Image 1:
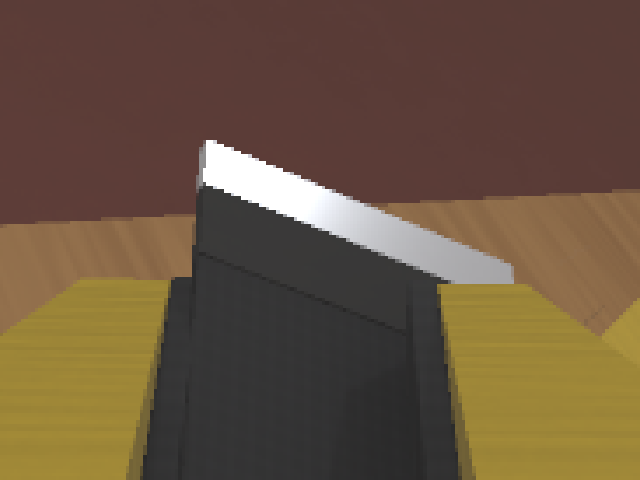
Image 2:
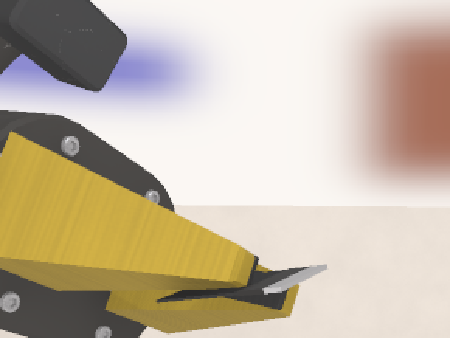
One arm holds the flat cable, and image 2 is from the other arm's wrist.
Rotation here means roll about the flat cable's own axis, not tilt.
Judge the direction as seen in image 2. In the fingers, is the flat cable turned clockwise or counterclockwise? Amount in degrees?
Counterclockwise, 29°

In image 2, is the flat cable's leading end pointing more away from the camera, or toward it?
Toward

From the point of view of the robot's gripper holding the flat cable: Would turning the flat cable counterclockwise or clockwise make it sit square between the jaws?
Counterclockwise
